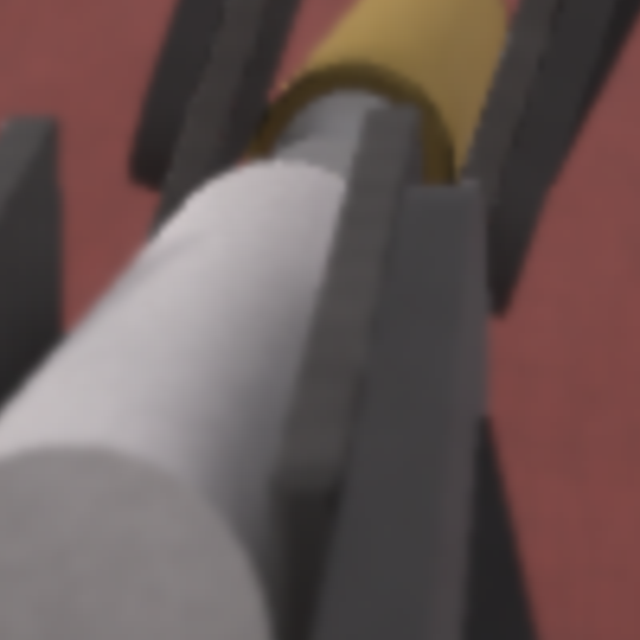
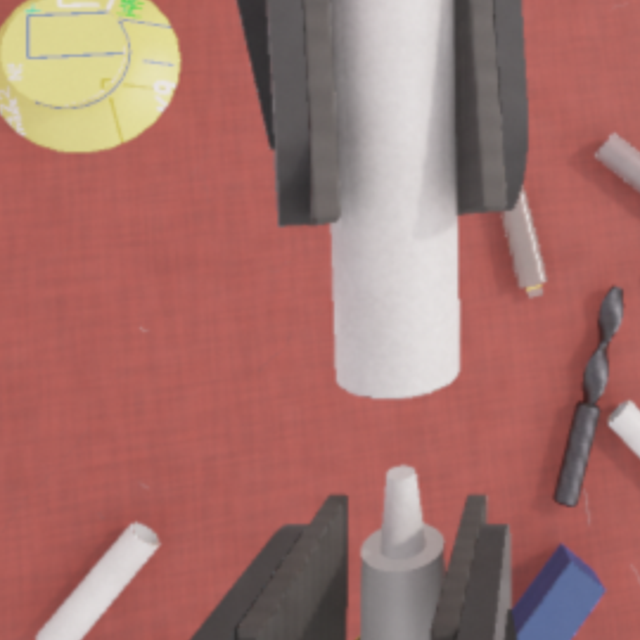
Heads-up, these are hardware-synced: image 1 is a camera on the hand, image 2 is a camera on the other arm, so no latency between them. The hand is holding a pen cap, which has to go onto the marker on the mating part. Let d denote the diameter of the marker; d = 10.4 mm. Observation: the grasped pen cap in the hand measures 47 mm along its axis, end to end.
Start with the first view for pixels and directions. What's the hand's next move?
It's lined up and straight, so push it straight on.
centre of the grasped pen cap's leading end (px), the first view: [276, 298]
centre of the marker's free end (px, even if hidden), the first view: [305, 252]
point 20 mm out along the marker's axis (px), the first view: [250, 347]
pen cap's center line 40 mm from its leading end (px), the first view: [108, 589]
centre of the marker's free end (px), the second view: [401, 473]
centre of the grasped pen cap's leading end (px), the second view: [398, 374]
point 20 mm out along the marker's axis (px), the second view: [396, 303]
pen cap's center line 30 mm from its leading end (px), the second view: [391, 104]
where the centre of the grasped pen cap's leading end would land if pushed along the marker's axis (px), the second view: [401, 474]
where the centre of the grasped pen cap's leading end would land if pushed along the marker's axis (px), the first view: [306, 246]
